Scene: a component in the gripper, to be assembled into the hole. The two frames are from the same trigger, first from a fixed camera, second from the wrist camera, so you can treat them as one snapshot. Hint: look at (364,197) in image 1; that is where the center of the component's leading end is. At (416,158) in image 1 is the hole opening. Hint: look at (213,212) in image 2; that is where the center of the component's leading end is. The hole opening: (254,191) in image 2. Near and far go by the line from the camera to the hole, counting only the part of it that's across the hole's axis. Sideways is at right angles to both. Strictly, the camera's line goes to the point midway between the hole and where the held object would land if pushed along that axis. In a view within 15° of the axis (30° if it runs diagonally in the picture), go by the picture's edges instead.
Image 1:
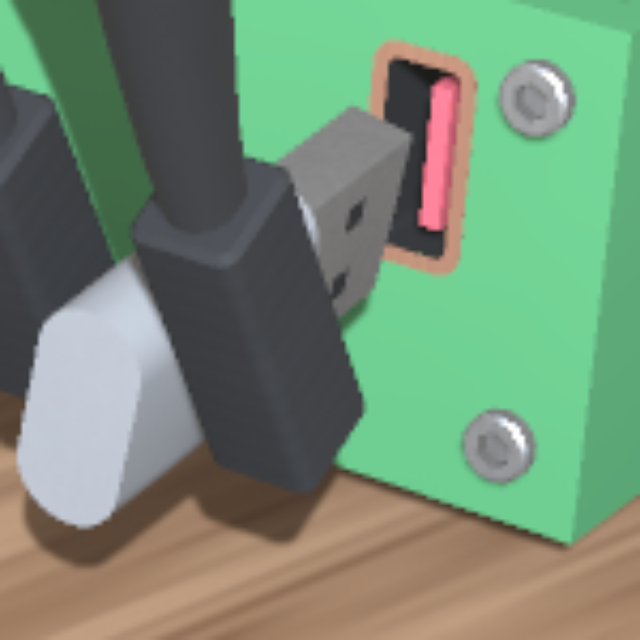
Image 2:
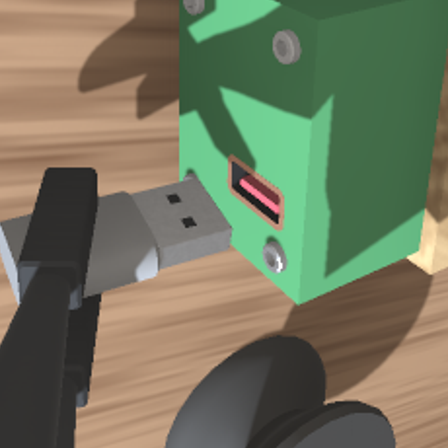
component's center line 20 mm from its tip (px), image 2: (89,245)
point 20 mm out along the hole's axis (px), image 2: (143,230)
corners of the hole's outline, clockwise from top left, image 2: (232,159), (280,196), (278,225), (231,187)
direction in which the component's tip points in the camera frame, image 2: [0.91, -0.16, 0.39]
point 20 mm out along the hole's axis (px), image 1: (248,260)

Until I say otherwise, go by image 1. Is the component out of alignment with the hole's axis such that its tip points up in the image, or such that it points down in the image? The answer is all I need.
up
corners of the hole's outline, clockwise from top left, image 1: (389,54), (462,75), (444,261), (372,239)

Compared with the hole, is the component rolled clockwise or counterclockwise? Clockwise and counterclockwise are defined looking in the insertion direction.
clockwise

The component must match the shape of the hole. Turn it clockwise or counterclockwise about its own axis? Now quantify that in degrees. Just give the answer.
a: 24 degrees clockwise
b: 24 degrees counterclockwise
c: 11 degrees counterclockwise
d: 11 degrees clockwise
c
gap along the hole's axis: 8.0 mm
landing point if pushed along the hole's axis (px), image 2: (255,197)

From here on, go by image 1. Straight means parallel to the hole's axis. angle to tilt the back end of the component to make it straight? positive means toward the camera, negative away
+4°

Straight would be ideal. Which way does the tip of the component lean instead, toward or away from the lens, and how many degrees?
Toward the lens, 4°
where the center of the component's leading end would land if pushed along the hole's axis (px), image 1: (429,157)
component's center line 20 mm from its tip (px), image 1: (187,334)

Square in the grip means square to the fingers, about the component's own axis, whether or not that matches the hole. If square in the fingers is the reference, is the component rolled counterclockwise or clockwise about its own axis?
clockwise
